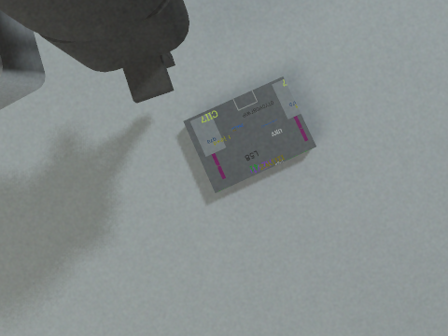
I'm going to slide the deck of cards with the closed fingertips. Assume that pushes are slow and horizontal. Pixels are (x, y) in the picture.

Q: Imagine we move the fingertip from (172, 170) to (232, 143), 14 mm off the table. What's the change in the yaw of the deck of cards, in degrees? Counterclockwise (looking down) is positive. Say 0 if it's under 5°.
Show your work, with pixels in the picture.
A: In the picture, it goes mostly right.
The center of mass is at (249, 135).
The push's line passes through the center of mass.
Pushing right, through the center of mass, slides it with almost no turn.
Answer: 0
